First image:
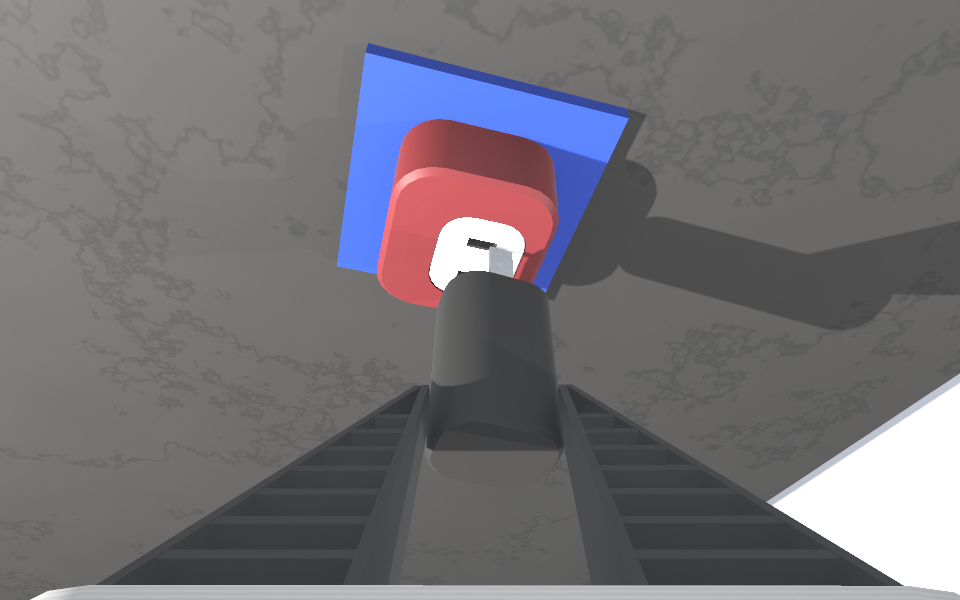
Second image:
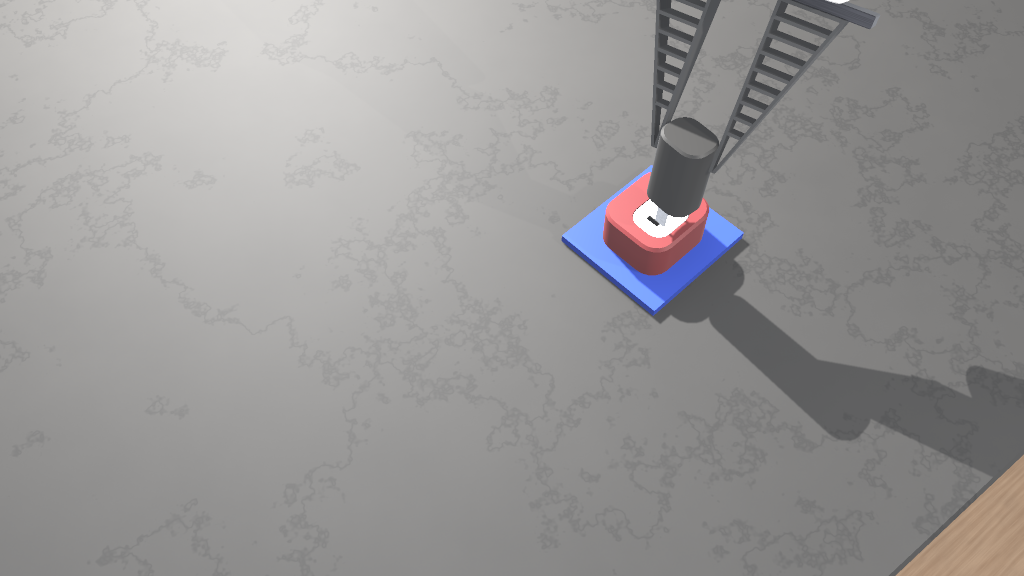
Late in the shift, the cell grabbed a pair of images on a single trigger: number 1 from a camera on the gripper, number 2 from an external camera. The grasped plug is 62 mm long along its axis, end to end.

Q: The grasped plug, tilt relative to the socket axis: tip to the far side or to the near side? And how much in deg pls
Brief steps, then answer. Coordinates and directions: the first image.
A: If it were straight, the grasped plug would be seen about 44° from end-on
It's seen about 40° from end-on
Its back end leans 44 - 40 = 4° to the near side, so its tip points to the far side
Final answer: 4° to the far side
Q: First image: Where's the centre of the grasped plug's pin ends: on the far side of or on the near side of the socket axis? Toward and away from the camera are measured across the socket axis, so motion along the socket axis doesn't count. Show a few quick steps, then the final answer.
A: The first image: tip at x=492, y=267, socket at x=476, y=261
The second image: tip at x=668, y=217, socket at x=661, y=214
Let g be the gap along the axis, d the offset away from the first image's camera, and s the offset to the right in the first image
s ≈ 4.6 mm
In the first image it looks 1.5 mm out along the axis: 0.69 g + 0.73 d - 0.01 s = 1.5
In the second image it looks -0.9 mm out along the axis: 0.63 g - 0.74 d - 0.26 s = -0.9
Solving: g = 1.4 mm, d = 0.8 mm
Final answer: far side
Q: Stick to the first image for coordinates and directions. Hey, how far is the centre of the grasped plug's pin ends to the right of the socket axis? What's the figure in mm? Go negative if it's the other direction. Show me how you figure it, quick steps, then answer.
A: Tip at x=492, y=267, socket at x=476, y=261
Gap along the axis ≈ 1.4 mm
Pushed straight in, it lands at x=492, y=264
Its miss has a component of 16.7 px right
Scale that way ≈ 3.6 px/mm
Offset = 16.7 / 3.6 = 4.6 mm
Final answer: 4.6
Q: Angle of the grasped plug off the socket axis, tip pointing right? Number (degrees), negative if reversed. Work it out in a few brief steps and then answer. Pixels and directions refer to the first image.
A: Tip at x=492, y=267
50 mm back along its center line: x=493, y=412
If it were straight, that would be at x=489, y=422
The difference has a component of 3.2 px right
At about 4.5 px/mm, that's 3.2 / 4.5 = 0.7 mm
Its back end leans asin(0.7 / 50) = 1° that way, so its tip points left
Final answer: -1
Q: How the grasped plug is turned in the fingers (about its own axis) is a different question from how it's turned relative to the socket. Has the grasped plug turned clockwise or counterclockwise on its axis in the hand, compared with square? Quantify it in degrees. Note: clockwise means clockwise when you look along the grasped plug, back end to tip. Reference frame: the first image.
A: 20° clockwise
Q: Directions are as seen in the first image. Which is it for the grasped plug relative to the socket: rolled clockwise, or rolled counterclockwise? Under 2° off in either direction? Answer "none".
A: clockwise
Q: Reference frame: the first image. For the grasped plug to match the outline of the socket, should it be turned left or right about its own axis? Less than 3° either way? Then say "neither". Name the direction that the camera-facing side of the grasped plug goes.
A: left
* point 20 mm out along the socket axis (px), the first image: x=473, y=315
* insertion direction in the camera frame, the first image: [0.03, -0.73, 0.68]
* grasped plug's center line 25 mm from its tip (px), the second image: x=676, y=186
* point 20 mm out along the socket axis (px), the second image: x=665, y=191
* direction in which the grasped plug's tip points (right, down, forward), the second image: [-0.05, 0.60, 0.80]
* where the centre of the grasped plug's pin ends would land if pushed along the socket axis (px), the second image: x=667, y=219
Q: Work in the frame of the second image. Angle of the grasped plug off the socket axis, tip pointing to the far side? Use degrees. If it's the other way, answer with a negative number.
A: -4
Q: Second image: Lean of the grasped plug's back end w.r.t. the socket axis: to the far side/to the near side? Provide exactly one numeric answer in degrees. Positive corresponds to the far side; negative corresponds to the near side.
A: 4
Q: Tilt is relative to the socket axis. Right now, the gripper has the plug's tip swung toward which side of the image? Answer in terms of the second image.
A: Left
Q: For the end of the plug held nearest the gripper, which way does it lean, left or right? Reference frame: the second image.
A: right
